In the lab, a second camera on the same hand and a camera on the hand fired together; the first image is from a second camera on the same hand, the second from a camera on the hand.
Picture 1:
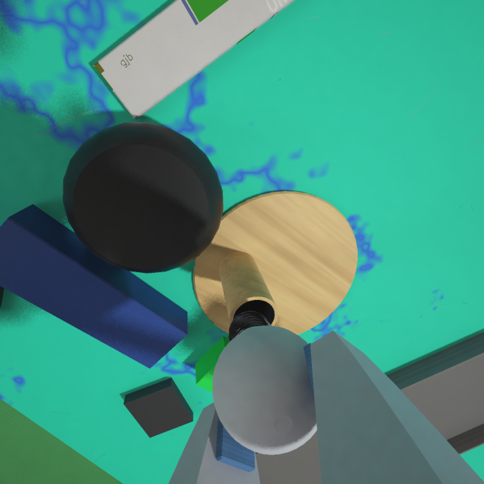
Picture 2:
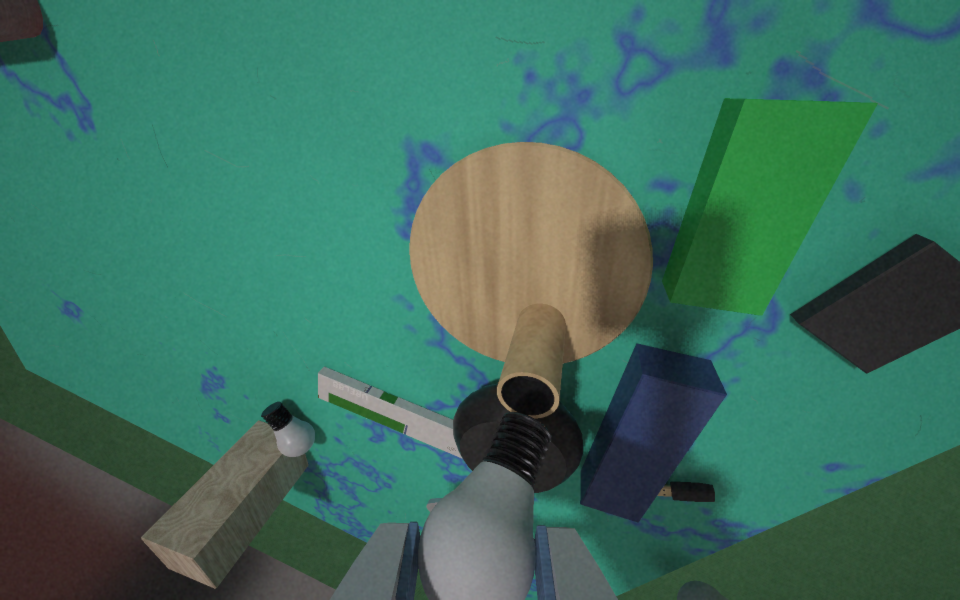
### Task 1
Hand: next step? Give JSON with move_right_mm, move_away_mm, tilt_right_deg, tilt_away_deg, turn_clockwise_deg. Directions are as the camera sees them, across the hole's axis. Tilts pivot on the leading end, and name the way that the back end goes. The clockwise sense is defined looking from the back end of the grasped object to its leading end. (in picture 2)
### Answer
{"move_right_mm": -1.8, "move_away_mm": -3.6, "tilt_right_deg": 11, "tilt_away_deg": -15, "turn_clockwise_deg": 0}
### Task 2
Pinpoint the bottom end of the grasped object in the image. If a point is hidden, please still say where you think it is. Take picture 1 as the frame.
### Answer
(249, 330)
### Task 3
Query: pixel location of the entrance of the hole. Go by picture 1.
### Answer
(254, 317)
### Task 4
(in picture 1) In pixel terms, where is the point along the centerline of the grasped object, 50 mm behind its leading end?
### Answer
(282, 423)
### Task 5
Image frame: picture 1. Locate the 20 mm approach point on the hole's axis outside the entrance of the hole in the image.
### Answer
(266, 353)
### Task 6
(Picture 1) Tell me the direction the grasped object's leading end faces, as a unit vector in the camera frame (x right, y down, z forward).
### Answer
[-0.11, -0.08, 0.99]
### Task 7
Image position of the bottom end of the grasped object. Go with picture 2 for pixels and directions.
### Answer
(527, 426)
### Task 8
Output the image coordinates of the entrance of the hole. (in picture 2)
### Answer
(527, 396)
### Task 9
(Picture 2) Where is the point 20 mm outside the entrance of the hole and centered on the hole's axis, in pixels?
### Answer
(517, 446)
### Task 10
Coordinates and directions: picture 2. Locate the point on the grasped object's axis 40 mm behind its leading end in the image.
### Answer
(469, 569)
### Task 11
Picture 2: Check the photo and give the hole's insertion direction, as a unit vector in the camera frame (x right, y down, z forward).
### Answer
[0.26, -0.50, 0.83]
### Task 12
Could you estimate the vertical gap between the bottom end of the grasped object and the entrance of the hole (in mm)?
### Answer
9.2 mm
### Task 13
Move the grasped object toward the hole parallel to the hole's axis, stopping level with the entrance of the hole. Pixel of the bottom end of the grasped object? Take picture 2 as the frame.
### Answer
(531, 404)
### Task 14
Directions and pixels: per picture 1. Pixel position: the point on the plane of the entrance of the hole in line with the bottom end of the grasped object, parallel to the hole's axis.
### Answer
(245, 316)
